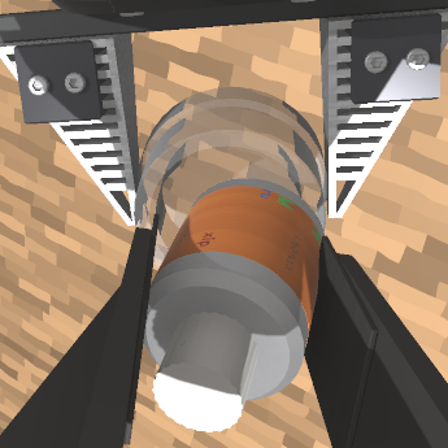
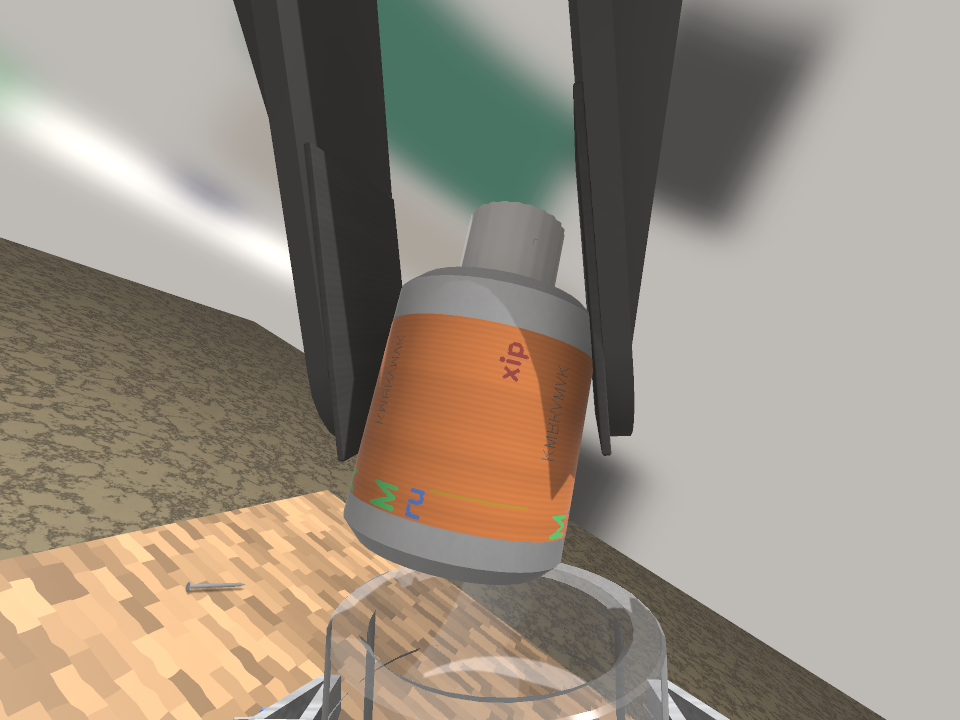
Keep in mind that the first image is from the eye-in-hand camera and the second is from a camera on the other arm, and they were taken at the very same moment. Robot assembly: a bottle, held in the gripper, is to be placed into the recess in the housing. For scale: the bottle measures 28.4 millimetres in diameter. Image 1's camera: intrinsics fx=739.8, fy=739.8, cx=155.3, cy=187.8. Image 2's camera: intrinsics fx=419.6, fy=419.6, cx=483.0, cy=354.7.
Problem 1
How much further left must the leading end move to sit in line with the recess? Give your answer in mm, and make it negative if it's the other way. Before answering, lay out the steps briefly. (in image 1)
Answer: Leading end at [255, 234], recess at [228, 219]
Gap along the axis ≈ 7.6 mm
Pushed straight in, it lands at [256, 217]
Its miss has a component of 27.7 px right
Scale that way ≈ 4.74 px/mm
Offset = 27.7 / 4.74 = 5.8 mm
Answer: 5.8
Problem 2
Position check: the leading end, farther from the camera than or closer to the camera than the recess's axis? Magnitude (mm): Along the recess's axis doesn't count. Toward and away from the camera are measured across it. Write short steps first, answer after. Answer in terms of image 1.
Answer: Image 1: leading end at [255, 234], recess at [228, 219]
Image 2: leading end at [449, 545], recess at [494, 607]
Let g be the gap along the axis, d the offset away from image 1's camera, and s the offset to the right in image 1
s ≈ 5.8 mm
In image 1 it looks 2.6 mm out along the axis: 0.48 g + 0.88 d - 0.03 s = 2.6
In image 2 it looks 6.8 mm out along the axis: 0.91 g + 0.4 d + 0.03 s = 6.8
Solving: g = 7.8 mm, d = -1.1 mm
Answer: Closer, 1.1 mm
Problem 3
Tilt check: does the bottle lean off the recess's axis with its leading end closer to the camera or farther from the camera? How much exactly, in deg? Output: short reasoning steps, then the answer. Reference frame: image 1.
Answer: Leading end at [255, 234]
30 mm back along its center line: [221, 331]
If it were straight, that would be at [254, 324]
The difference has a component of 11.4 px farther from the camera
At about 4.85 px/mm, that's 11.4 / 4.85 = 2.4 mm
Its tail end leans asin(2.4 / 30) = 5° that way, so its leading end points closer to the camera
Answer: Closer, 5°
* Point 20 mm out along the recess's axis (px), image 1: [224, 270]
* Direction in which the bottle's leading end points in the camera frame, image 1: [0.31, -0.49, 0.81]
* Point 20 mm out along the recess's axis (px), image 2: [495, 449]
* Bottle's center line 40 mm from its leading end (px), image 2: [509, 263]
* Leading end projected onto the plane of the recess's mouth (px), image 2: [448, 608]
